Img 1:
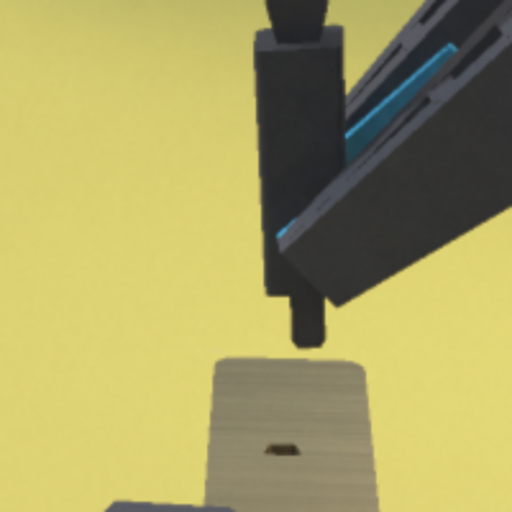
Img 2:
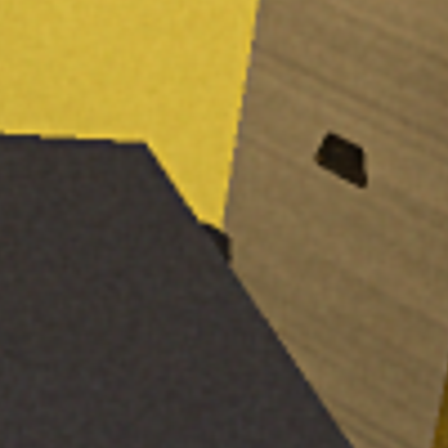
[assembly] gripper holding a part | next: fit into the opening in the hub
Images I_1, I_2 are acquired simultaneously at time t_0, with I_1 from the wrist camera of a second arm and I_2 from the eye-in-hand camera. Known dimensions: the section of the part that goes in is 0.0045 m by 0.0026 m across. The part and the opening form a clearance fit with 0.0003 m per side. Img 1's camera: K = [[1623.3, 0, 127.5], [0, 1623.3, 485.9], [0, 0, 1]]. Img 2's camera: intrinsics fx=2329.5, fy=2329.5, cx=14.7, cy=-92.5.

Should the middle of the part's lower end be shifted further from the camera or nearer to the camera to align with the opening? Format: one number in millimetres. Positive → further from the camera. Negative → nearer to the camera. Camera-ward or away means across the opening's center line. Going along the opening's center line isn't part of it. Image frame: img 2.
1

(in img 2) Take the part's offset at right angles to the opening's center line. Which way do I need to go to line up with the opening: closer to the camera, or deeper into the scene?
Deeper into the scene.

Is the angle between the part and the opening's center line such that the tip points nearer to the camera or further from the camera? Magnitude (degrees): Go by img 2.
4 degrees nearer

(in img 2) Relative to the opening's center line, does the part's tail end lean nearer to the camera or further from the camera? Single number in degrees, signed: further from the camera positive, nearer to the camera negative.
4

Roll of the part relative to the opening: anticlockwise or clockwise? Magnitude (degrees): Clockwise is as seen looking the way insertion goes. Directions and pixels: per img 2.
2 degrees clockwise
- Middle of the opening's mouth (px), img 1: (282, 449)
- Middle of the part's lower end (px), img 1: (309, 345)
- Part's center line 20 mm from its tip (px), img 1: (304, 201)
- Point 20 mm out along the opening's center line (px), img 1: (289, 316)
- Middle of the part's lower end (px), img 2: (218, 240)
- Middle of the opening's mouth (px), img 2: (342, 158)
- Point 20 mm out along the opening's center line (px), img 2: (156, 224)
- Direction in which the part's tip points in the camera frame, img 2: [0.78, -0.13, 0.61]
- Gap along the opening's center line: 16 mm
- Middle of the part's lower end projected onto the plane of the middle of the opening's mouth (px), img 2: (368, 185)
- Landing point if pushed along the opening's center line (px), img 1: (302, 453)

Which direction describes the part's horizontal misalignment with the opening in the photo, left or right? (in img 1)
Right

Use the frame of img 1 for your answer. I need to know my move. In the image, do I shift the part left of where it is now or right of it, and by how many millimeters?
Left of it, 3 mm
